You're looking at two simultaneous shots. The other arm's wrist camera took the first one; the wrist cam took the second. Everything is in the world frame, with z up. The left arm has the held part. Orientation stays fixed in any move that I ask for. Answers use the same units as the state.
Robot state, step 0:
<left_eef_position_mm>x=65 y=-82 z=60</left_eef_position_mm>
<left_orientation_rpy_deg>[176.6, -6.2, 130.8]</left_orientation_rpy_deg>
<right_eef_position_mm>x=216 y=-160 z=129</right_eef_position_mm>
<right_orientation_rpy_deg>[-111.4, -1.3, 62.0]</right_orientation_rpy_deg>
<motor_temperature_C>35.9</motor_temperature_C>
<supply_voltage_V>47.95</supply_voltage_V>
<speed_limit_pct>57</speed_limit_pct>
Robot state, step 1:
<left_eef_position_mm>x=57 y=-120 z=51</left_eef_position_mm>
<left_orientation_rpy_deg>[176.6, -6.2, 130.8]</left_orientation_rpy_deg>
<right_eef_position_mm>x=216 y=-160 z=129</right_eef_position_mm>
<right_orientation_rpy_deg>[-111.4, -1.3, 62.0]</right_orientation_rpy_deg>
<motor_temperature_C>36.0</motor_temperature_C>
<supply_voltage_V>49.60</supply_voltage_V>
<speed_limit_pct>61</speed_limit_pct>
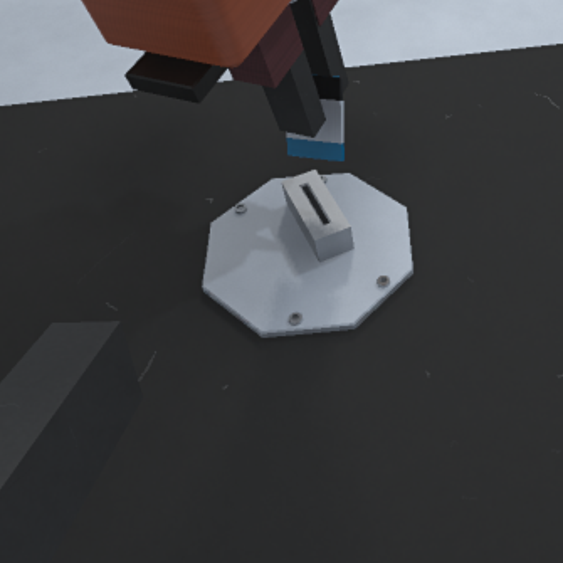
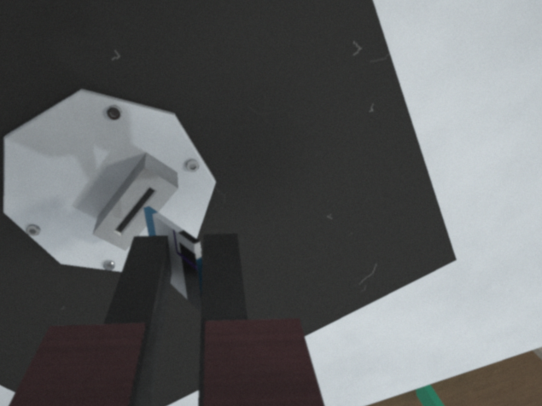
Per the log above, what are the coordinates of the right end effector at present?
x=216 y=-160 z=129
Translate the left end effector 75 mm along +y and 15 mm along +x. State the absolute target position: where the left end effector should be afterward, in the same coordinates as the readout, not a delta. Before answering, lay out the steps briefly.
Now at x=57 y=-120 z=51
Move by x=15 y=75 z=0
x: 57 + 15 = 72
y: -120 + 75 = -45
z: 51 + 0 = 51
Answer: x=72 y=-45 z=51
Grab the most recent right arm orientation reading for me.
[-111.4, -1.3, 62.0]
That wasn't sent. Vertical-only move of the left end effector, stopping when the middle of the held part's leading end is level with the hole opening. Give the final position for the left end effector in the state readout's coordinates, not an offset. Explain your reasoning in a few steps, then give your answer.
Now at x=57 y=-120 z=51
Move by x=0 y=0 z=-18
x: 57 + 0 = 57
y: -120 + 0 = -120
z: 51 - 18 = 33
Answer: x=57 y=-120 z=33
